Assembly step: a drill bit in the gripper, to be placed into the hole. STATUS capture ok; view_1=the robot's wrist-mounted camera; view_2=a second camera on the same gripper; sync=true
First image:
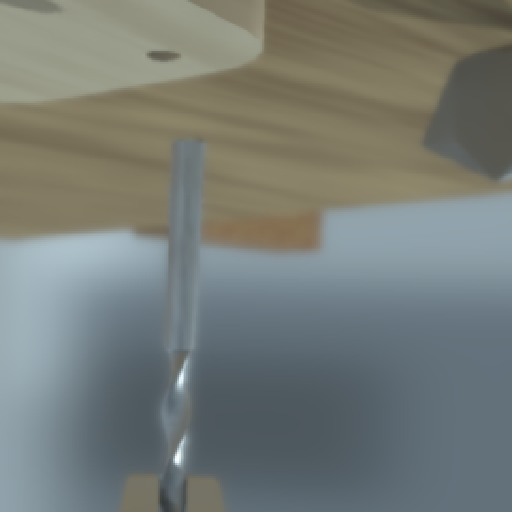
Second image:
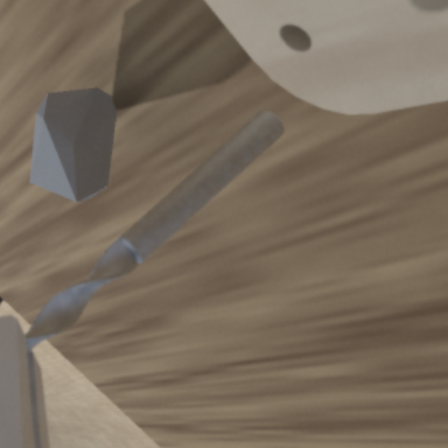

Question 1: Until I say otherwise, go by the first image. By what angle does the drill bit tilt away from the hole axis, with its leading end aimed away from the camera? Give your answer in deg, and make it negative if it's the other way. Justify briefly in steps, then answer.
If it were straight, the drill bit would be seen about 78° from end-on
It's seen about 87° from end-on
Its back end leans 87 - 78 = 9° further from the camera, so its leading end points nearer to the camera
Final answer: -9

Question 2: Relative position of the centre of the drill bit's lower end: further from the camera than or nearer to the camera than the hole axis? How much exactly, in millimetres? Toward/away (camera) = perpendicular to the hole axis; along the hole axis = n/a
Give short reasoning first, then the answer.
The first image: leading end at (189, 138), hole at (162, 56)
The second image: leading end at (273, 121), hole at (295, 38)
Let g be the gap along the axis, d the offset away from the first image's camera, and s the offset to the right in the first image
s ≈ 3.2 mm
In the first image it looks 8.1 mm out along the axis: 0.96 g + 0.28 d = 8.1
In the second image it looks 3.9 mm across the axis (right is positive): -0.86 d + 0.51 s = 3.9
Solving: g = 9.2 mm, d = -2.6 mm
Final answer: 2.6 mm nearer

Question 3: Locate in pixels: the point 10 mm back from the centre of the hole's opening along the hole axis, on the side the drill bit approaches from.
(158, 150)

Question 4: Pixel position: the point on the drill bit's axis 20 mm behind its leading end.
(180, 328)

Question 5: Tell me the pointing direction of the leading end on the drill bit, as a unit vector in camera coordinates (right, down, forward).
[0.03, -0.98, -0.18]

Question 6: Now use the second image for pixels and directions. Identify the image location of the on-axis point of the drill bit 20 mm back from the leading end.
(143, 237)

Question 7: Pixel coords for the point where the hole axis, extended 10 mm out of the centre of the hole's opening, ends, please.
(244, 98)

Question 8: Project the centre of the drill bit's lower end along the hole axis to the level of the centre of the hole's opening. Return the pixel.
(319, 65)

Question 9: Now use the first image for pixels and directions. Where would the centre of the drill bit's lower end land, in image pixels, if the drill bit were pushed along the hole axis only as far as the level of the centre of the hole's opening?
(192, 49)

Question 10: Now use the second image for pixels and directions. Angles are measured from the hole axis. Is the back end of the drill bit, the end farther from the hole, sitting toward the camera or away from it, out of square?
Away from it
